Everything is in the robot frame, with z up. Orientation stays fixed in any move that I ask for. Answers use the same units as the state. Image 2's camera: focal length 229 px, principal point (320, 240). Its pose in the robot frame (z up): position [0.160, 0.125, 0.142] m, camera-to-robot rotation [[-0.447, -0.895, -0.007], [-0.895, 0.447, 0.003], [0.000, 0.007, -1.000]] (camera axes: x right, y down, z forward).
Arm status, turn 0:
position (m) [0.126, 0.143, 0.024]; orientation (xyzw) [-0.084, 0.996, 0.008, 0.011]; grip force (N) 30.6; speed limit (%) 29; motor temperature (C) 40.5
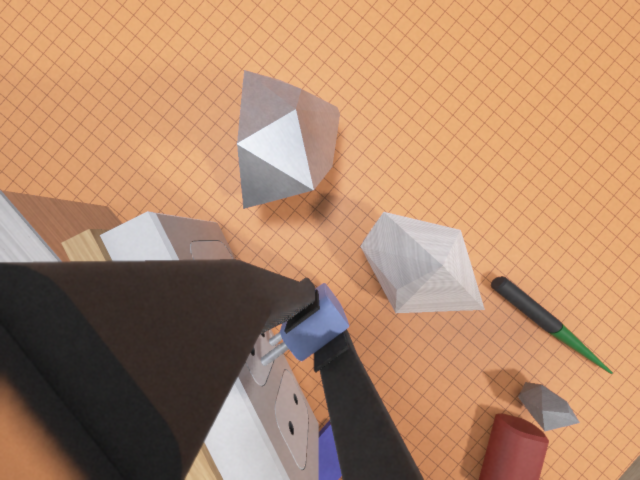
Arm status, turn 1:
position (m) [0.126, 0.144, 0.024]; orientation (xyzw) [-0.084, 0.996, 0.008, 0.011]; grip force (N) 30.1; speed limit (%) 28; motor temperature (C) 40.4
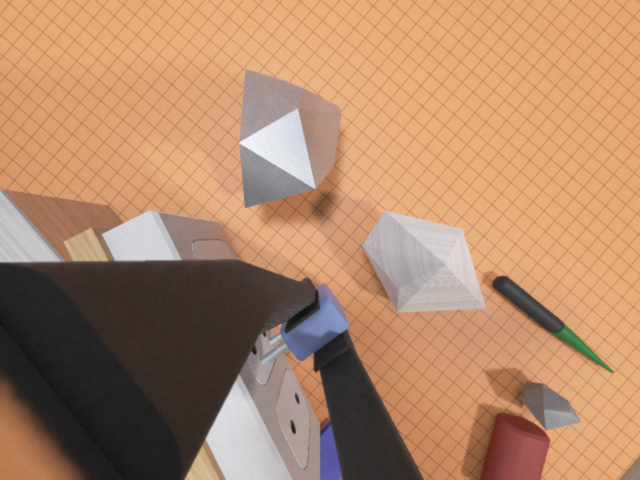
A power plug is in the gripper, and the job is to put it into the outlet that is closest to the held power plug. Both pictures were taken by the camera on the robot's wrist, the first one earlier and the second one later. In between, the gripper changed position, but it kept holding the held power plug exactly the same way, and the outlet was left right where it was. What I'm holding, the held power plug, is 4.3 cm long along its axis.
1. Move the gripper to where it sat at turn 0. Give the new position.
[0.126, 0.143, 0.024]
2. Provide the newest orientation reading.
[-0.084, 0.996, 0.008, 0.011]
